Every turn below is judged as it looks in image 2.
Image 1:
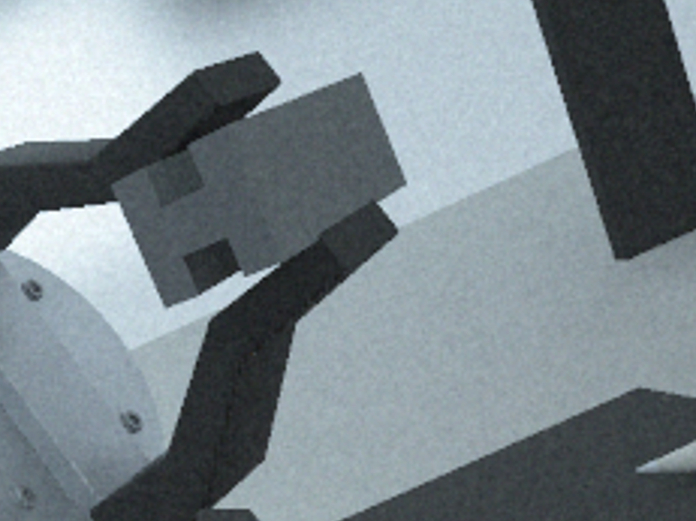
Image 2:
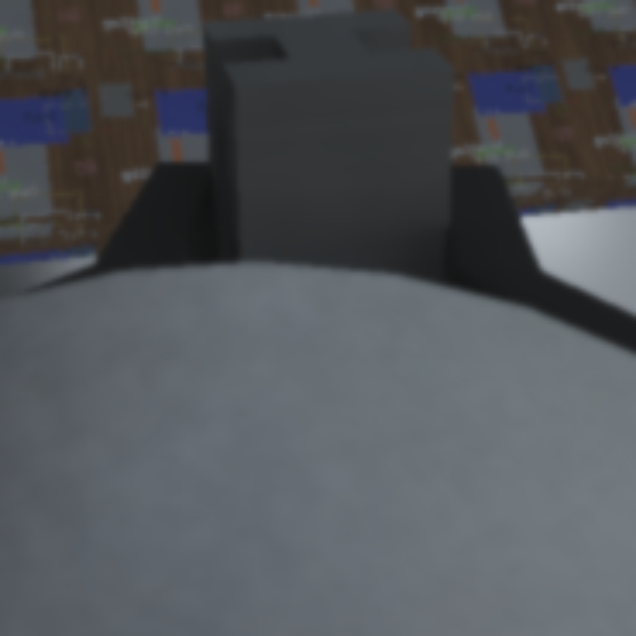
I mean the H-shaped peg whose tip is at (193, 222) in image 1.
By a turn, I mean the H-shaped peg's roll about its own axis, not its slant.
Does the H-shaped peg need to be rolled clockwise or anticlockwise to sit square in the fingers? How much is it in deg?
Clockwise, 15°
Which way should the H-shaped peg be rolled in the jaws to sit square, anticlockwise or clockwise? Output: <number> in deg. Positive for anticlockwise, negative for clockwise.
-15
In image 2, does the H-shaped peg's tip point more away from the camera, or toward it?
Away
